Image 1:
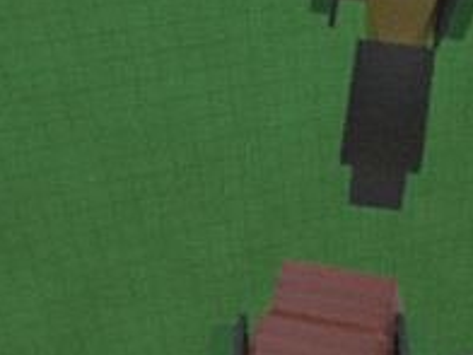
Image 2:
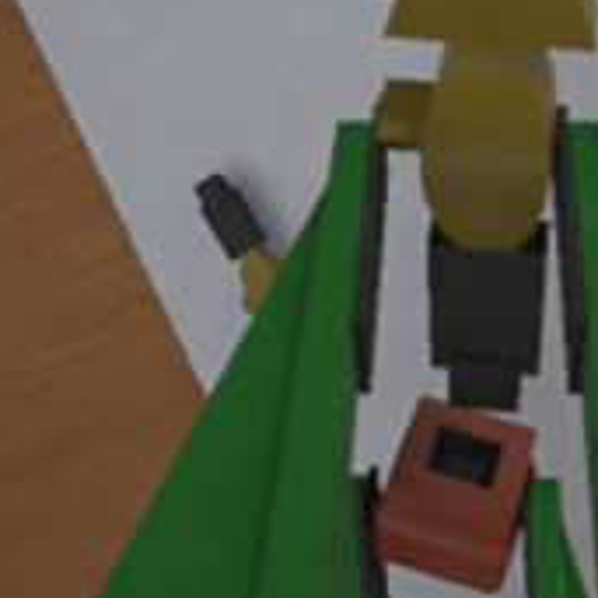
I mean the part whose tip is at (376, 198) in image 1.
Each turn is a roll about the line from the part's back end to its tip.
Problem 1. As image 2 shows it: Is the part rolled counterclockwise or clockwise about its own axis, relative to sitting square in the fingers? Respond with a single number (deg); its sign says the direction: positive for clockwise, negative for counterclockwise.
6.5
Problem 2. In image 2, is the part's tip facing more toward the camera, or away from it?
Away
